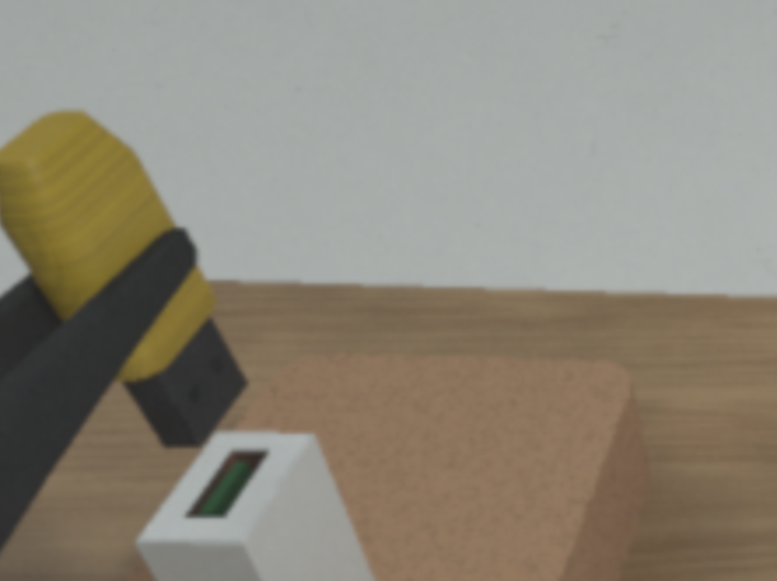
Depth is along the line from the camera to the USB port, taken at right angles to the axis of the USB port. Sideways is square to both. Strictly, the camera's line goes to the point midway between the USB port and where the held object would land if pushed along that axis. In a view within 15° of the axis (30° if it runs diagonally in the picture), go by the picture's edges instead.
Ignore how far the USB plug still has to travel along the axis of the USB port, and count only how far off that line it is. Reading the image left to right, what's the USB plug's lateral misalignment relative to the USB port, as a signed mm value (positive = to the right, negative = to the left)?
+1.2 mm
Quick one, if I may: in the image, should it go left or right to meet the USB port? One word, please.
left
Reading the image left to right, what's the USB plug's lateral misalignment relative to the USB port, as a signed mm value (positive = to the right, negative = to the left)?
+1.2 mm
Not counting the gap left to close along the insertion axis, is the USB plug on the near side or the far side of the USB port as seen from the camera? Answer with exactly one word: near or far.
far
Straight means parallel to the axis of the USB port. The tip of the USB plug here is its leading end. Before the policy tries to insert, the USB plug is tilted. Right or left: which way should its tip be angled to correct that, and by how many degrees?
Left, 4 degrees
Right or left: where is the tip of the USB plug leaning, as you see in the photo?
right
